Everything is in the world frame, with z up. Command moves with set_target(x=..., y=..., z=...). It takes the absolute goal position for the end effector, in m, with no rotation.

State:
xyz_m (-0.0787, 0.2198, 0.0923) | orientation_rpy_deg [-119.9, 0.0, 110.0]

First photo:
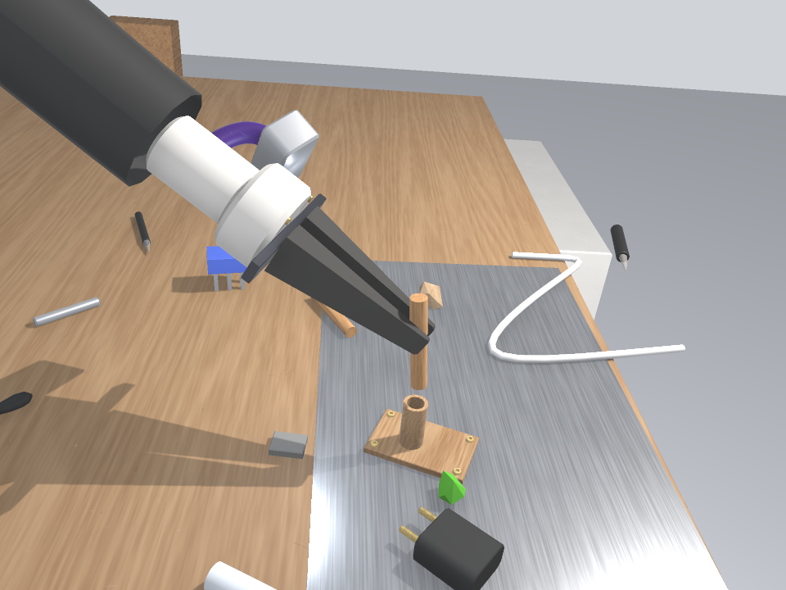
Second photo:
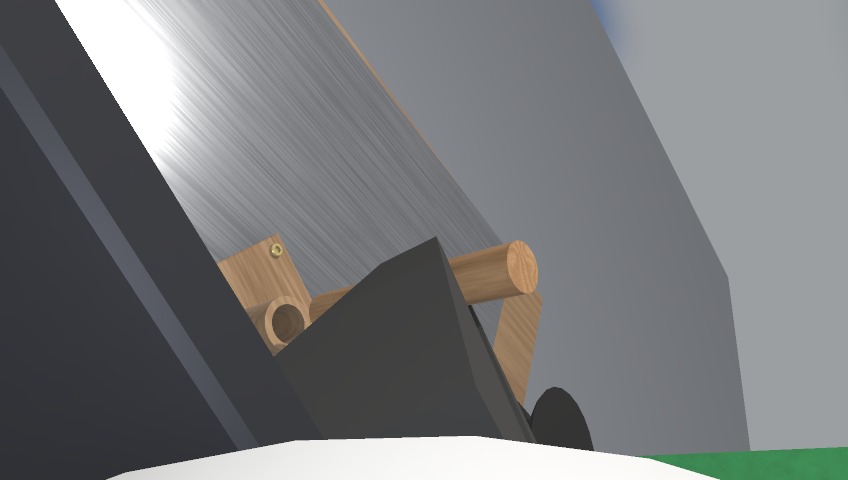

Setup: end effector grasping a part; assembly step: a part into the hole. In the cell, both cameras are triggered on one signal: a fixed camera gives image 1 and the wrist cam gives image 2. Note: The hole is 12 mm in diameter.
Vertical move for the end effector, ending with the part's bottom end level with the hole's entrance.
set_target(x=-0.0787, y=0.2198, z=0.0765)

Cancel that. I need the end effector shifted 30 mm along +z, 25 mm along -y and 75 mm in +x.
set_target(x=-0.0037, y=0.1948, z=0.1223)

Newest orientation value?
[-119.9, 0.0, 110.0]
